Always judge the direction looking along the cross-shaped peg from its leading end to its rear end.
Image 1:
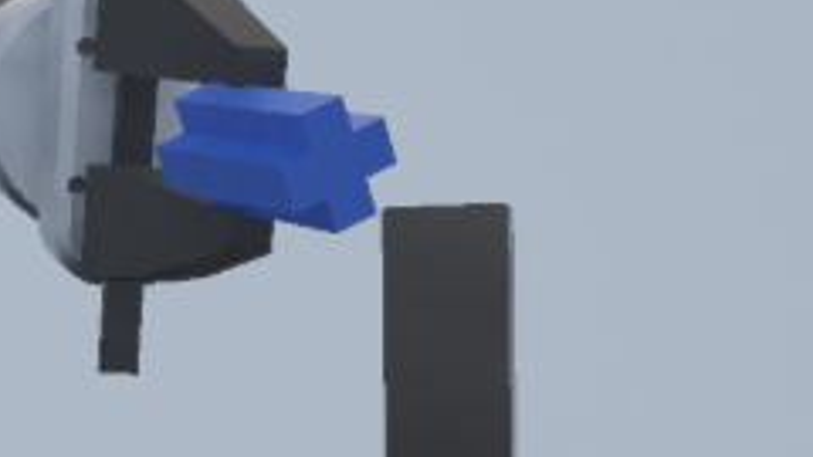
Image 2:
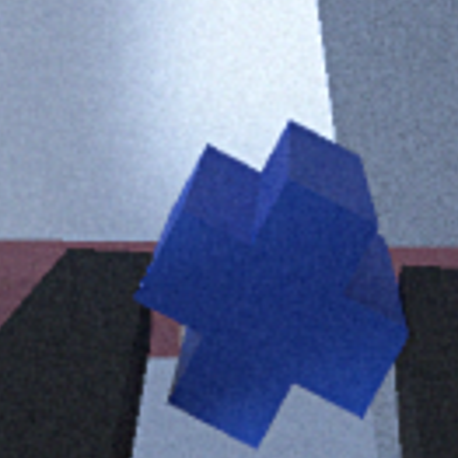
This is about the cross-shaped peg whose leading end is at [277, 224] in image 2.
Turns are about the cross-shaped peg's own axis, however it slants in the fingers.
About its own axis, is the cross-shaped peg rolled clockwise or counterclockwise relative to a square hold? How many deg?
Counterclockwise, 25°
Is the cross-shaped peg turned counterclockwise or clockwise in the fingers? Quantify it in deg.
Counterclockwise, 25°
